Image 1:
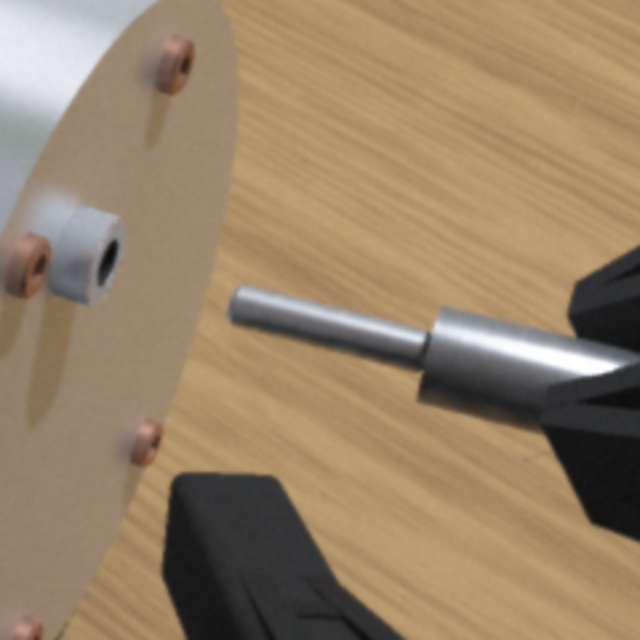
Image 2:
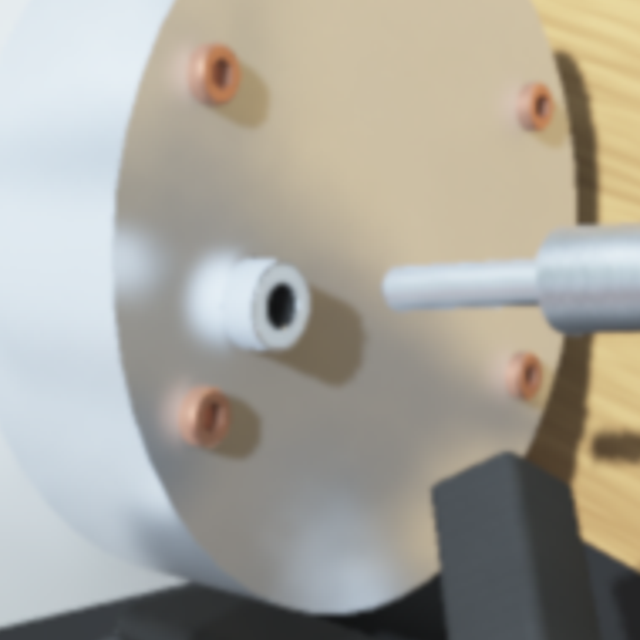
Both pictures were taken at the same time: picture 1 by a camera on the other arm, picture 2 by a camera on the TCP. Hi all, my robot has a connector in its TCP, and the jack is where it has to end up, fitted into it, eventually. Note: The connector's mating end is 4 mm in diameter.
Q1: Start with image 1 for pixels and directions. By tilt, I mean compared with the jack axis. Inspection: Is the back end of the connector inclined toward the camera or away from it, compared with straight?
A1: The back end is inclined 4° away from the camera.
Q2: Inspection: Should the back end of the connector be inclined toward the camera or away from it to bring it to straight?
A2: The back end should be inclined 4° toward the camera.
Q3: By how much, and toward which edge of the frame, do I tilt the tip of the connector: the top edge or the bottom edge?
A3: 4° toward the top edge
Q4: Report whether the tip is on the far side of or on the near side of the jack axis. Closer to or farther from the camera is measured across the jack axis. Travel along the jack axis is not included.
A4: Far side
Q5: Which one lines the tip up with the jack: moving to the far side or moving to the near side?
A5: Near side
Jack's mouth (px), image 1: (107, 263)
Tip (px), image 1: (231, 303)
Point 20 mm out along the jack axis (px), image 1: (314, 332)
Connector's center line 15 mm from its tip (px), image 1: (395, 345)
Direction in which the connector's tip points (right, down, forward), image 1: [-0.92, -0.24, 0.32]
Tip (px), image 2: (391, 289)
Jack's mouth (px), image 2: (281, 306)
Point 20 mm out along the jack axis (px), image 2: (455, 322)
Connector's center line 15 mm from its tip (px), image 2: (533, 282)
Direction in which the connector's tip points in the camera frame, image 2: [-0.72, 0.03, 0.70]
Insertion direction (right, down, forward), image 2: [-0.72, -0.07, 0.69]
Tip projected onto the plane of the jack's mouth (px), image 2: (296, 282)
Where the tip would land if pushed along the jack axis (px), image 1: (116, 264)
